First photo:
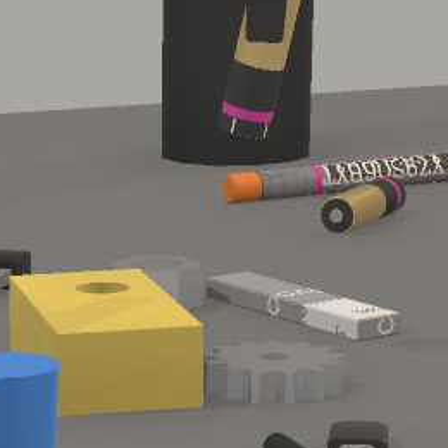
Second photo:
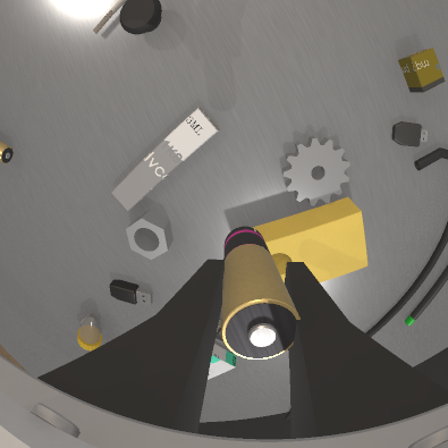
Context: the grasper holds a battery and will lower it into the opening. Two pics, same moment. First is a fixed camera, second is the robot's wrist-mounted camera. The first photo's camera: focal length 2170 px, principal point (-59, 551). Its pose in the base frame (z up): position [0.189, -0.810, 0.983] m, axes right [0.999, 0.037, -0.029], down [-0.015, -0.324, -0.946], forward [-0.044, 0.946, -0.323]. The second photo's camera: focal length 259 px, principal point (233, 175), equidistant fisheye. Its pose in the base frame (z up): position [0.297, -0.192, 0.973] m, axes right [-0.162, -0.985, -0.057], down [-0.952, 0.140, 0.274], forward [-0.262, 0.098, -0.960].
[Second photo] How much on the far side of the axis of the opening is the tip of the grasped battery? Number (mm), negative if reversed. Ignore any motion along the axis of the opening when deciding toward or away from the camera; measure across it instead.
-40.1
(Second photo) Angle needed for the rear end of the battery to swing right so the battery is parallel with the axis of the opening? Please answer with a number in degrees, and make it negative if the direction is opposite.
-6
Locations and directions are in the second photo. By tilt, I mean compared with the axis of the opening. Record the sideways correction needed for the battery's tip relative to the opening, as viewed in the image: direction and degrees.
Right, 6°
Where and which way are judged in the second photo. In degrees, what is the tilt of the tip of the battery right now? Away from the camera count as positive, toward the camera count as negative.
+12°
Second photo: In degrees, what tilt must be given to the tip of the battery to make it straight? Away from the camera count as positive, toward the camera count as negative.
-12°
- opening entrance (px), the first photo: (102, 287)
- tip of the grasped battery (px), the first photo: (242, 131)
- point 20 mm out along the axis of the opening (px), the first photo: (101, 218)
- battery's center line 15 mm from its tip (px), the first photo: (255, 79)
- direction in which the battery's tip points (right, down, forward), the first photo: [-0.17, 0.89, 0.43]
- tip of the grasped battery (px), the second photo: (244, 245)
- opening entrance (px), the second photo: (278, 264)
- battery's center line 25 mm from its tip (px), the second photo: (250, 275)
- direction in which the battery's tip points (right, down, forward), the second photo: [-0.02, -0.06, 1.00]
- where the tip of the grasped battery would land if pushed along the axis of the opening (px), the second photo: (246, 202)
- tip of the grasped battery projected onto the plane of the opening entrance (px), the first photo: (240, 275)
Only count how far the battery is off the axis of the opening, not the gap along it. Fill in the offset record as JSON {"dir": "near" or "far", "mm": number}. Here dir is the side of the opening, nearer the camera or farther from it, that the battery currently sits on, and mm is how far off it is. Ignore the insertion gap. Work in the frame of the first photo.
{"dir": "far", "mm": 15.3}
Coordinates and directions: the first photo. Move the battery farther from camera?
No
